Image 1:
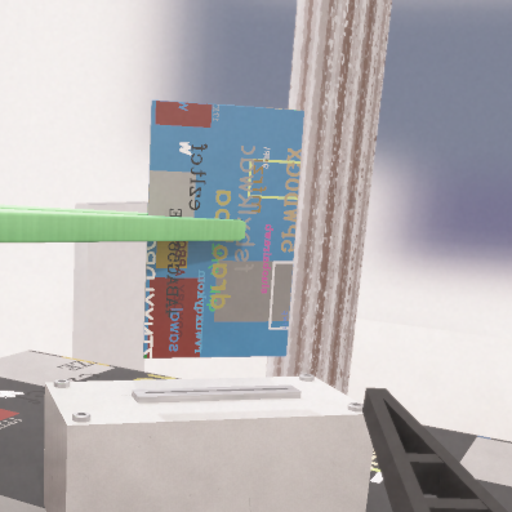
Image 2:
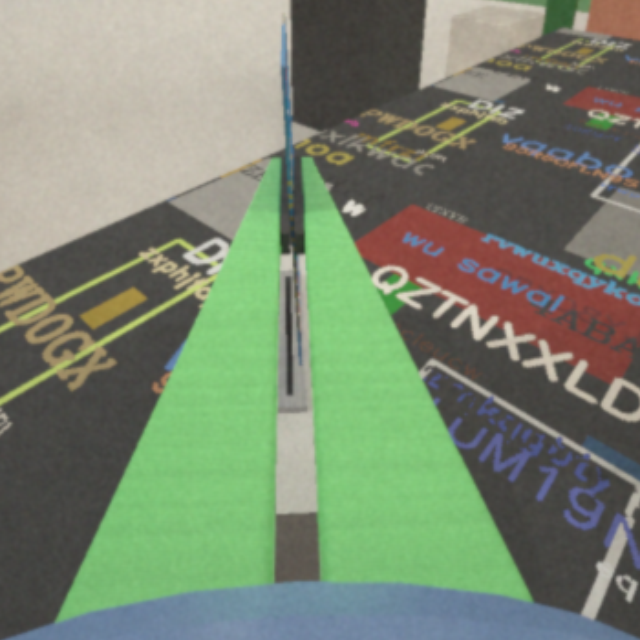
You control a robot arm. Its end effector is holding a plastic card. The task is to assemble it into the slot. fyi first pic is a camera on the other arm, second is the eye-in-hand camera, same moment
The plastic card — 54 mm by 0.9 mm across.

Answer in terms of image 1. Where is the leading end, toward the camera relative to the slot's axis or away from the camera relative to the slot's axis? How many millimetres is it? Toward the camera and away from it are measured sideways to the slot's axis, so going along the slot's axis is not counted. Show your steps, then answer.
Image 1: leading end at (216, 357), slot at (217, 390)
Image 2: leading end at (298, 301), slot at (289, 328)
Let g be the gap along the axis, d the offset away from image 1's camera, and s the offset to the right in image 1
s ≈ -1.4 mm
In image 1 it looks 11.9 mm out along the axis: 0.96 g + 0.26 d = 11.9
In image 2 it looks 3.3 mm across the axis (right is positive): -0.94 d + 0.35 s = 3.3
Solving: g = 13.5 mm, d = -4.0 mm
So: Toward, 4.0 mm

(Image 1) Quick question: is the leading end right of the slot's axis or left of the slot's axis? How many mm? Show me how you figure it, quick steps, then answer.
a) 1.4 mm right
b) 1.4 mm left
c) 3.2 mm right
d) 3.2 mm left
Leading end at (216, 357), slot at (217, 390)
Gap along the axis ≈ 13.4 mm
Pushed straight in, it lands at (213, 393)
Its miss has a component of 3.9 px left
Scale that way ≈ 2.75 px/mm
Offset = 3.9 / 2.75 = 1.4 mm
So: b

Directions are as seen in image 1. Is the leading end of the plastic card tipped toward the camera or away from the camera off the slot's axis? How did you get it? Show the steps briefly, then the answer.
If it were straight, the plastic card would be seen about 77° from end-on
It's seen about 79° from end-on
Its rear end leans 79 - 77 = 2° away from the camera, so its leading end points toward the camera
So: Toward

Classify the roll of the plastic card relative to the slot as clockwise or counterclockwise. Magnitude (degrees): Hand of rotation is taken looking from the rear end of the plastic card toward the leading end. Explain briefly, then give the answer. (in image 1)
Across its leading end, its midline runs from (147, 358) to (282, 356)
Matched to the slot, that would run from (147, 358) to (282, 356)
So it's rolled about 0°
So: 0°

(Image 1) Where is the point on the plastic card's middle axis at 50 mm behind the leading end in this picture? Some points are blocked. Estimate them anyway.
(223, 214)

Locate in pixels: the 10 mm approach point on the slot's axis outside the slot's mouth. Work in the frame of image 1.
(219, 364)

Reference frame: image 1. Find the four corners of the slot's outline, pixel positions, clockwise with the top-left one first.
(144, 391), (285, 387), (288, 389), (146, 393)

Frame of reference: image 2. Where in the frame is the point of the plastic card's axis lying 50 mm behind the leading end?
(290, 160)

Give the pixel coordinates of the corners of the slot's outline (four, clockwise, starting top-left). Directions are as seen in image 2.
(285, 276), (291, 276), (293, 395), (286, 395)

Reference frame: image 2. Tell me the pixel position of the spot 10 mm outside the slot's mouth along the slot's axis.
(288, 304)

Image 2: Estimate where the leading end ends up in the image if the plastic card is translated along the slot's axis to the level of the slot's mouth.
(299, 333)

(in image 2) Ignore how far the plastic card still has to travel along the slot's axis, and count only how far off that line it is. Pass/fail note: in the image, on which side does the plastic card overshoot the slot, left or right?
Right

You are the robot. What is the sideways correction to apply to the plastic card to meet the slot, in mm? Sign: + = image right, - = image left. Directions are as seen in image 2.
-3.3 mm

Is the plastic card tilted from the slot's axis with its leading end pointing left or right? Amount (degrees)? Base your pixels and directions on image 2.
Right, 2°

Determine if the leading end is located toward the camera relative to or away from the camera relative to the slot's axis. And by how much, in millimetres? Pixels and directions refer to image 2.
Toward, 2.7 mm
